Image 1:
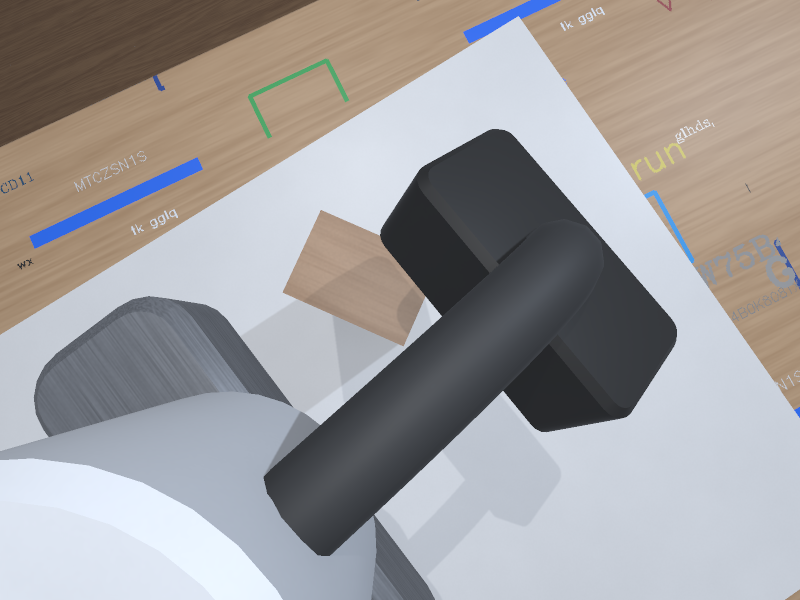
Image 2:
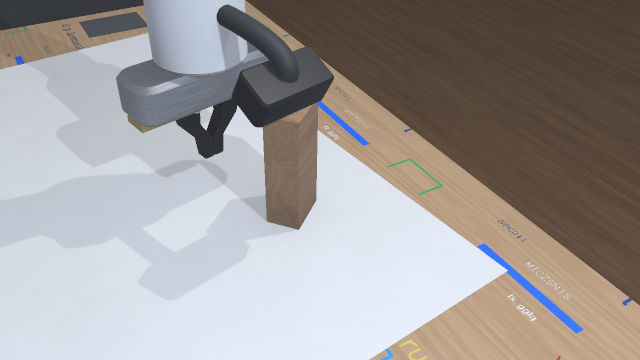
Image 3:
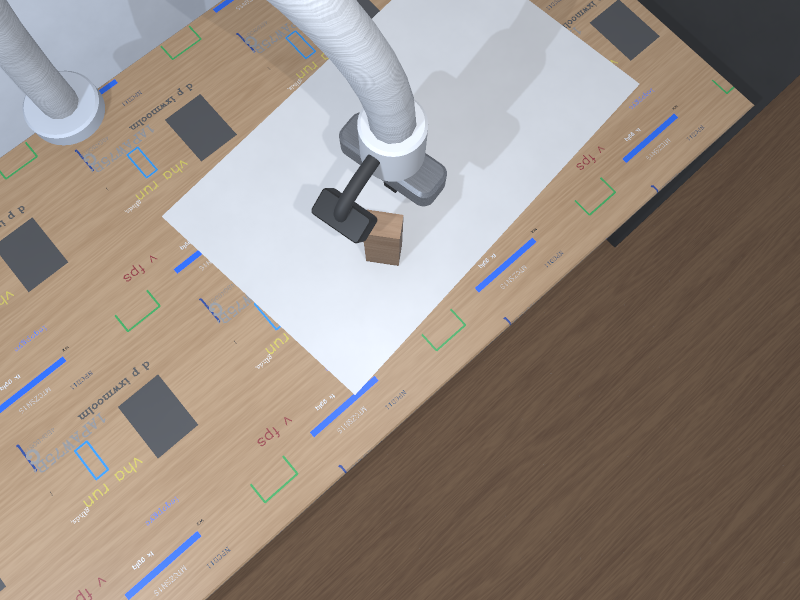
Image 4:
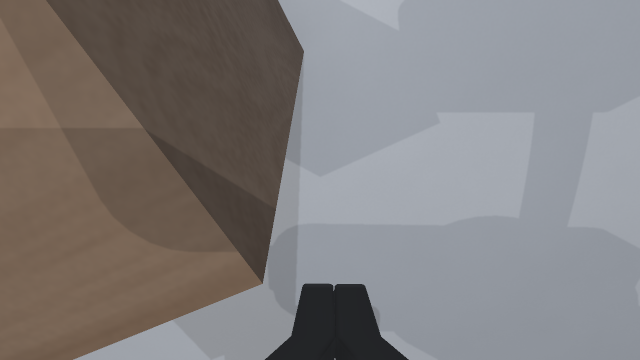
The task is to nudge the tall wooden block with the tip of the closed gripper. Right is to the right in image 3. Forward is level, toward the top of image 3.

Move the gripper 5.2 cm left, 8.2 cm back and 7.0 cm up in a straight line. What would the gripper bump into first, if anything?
The tall wooden block
